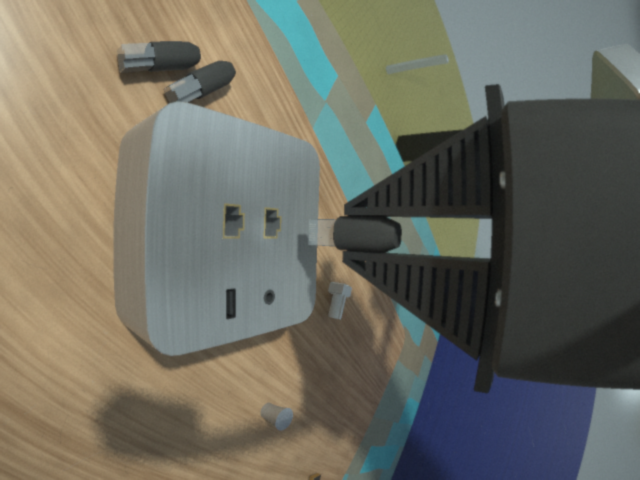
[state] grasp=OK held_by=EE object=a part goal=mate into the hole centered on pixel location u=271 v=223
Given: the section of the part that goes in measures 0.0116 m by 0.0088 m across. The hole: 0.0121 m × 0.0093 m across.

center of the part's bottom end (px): (313, 232)
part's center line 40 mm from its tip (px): (393, 235)
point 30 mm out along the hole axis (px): (325, 223)
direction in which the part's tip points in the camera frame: [-0.79, -0.03, 0.61]
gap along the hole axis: 12.1 mm
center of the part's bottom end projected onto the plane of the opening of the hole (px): (293, 231)
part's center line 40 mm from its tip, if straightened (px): (393, 235)
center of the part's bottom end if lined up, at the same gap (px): (291, 223)
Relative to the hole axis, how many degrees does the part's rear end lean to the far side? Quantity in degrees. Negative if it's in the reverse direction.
0
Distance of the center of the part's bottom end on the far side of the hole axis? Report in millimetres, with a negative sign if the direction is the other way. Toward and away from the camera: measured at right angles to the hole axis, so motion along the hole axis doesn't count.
15.2
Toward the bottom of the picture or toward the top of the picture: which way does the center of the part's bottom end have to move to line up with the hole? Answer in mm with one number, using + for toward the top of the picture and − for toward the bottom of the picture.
3.6
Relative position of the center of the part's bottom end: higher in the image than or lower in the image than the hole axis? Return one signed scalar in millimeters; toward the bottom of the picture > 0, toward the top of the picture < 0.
3.6
